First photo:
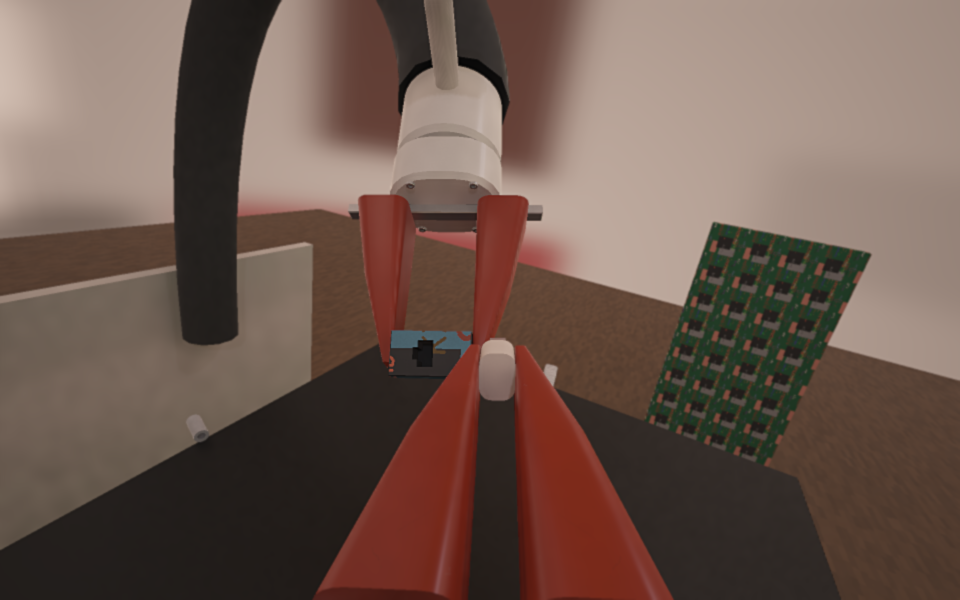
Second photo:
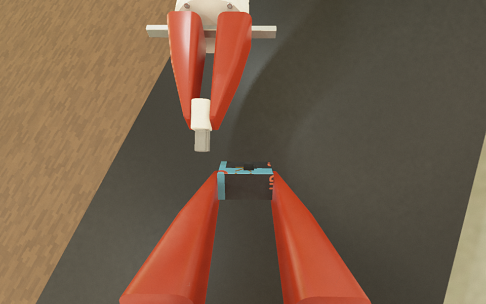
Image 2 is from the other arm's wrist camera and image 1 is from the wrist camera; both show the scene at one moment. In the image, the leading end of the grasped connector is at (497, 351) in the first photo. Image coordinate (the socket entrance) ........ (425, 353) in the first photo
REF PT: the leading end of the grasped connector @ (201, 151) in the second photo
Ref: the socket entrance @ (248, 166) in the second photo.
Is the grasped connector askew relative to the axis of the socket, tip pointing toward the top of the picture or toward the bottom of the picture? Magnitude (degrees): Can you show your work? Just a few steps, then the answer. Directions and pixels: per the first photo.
Tip at (497, 351)
30 mm back along its center line: (497, 372)
If it were straight, that would be at (498, 342)
The difference has a component of 30.3 px toward the bottom of the picture
At about 2.77 px/mm, that's 30.3 / 2.77 = 10.9 mm
Its rear end leans asin(10.9 / 30) = 21° that way, so its tip points toward the top of the picture
So: 21 deg up

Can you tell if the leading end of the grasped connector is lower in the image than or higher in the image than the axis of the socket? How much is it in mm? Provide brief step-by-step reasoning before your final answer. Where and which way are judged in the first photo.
Tip at (497, 351), socket at (425, 353)
Gap along the axis ≈ 11.7 mm
Pushed straight in, it lands at (497, 353)
Its miss has a component of 0.6 px toward the bottom of the picture
Scale that way ≈ 2.18 px/mm
Offset = 0.6 / 2.18 = 0.3 mm
So: 0.3 mm lower
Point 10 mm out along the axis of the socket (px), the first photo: (421, 351)
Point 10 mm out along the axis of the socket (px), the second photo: (248, 153)
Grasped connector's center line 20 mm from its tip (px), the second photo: (201, 122)
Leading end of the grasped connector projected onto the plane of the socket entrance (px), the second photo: (202, 166)

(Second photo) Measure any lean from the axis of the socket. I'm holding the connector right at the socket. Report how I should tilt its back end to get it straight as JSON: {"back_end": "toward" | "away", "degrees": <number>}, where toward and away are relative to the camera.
{"back_end": "toward", "degrees": 21}

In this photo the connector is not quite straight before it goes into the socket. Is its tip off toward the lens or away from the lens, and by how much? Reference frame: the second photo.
Toward the lens, 21°
